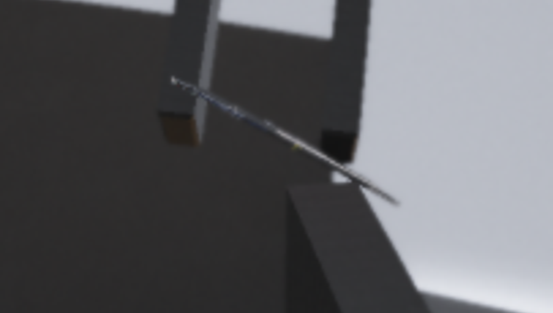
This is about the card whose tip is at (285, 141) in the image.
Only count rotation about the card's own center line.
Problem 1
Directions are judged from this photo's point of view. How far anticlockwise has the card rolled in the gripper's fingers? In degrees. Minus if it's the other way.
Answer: -22

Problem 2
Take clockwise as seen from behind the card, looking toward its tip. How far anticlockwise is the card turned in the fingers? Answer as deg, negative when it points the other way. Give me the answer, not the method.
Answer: +22

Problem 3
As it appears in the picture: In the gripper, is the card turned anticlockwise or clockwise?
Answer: Clockwise

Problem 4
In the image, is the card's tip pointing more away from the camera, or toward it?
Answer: Toward
